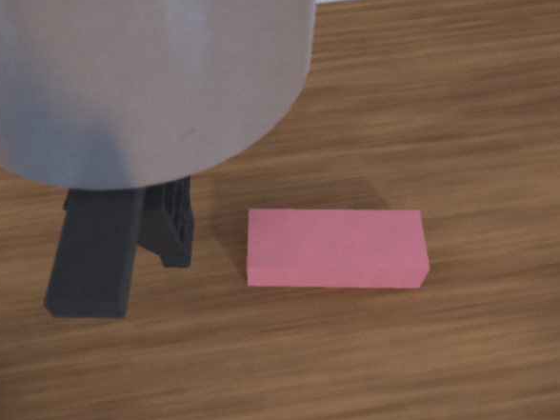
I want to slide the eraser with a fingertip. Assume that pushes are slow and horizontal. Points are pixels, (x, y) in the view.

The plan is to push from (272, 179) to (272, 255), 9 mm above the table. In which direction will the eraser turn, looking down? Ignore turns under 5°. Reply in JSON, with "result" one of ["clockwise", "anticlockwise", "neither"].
{"result": "anticlockwise"}

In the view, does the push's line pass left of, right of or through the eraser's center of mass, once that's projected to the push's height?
Left of it

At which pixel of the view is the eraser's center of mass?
(333, 248)

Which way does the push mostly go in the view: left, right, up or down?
down
